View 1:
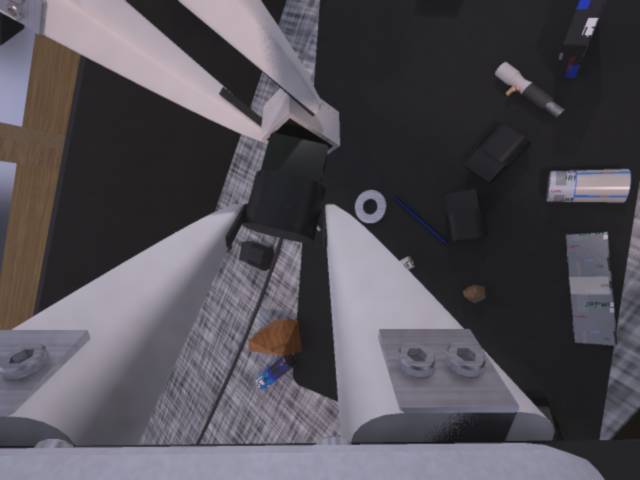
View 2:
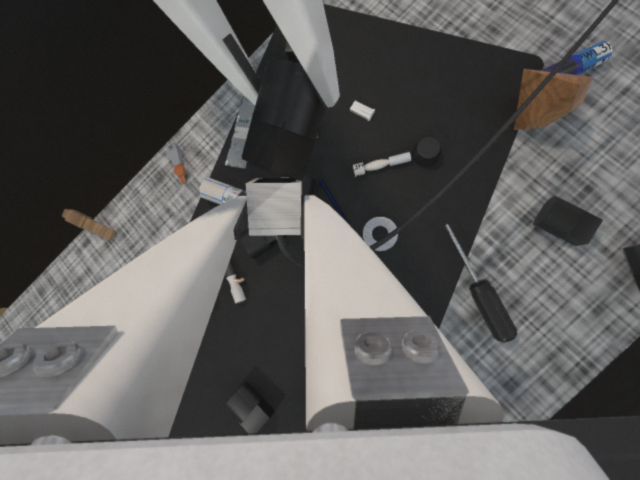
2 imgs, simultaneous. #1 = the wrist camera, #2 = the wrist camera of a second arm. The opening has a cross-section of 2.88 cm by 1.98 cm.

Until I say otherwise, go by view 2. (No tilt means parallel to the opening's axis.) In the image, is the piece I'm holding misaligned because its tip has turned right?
No
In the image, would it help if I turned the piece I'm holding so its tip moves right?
Yes
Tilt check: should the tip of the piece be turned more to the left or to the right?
right
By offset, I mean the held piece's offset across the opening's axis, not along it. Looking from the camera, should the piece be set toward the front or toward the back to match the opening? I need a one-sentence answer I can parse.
It should be set toward the back.
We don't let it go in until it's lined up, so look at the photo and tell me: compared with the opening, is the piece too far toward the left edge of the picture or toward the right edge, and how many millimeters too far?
Toward the left edge, 2.4 mm
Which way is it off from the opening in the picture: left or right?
Left
